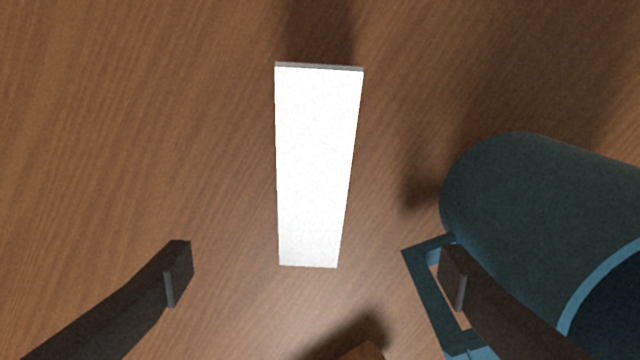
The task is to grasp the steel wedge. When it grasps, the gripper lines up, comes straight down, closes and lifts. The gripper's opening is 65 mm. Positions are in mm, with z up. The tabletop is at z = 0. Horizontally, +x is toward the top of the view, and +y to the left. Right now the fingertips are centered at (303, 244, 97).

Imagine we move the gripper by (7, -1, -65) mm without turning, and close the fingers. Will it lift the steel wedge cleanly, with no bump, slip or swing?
No.

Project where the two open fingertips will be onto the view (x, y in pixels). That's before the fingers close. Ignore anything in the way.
(244, 162) and (393, 164)

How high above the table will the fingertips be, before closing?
32 mm
